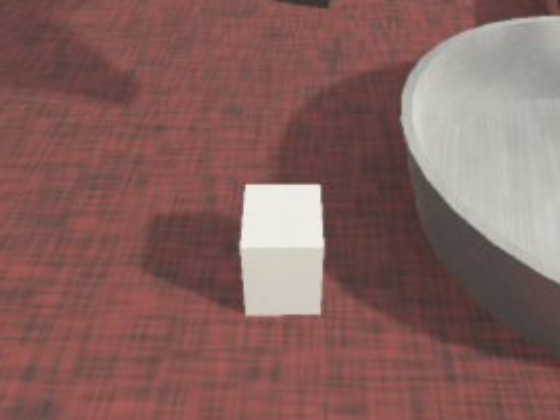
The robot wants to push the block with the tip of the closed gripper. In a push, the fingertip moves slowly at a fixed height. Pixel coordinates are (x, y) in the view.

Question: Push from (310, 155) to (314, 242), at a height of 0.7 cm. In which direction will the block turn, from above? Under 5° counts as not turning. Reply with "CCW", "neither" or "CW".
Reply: CW
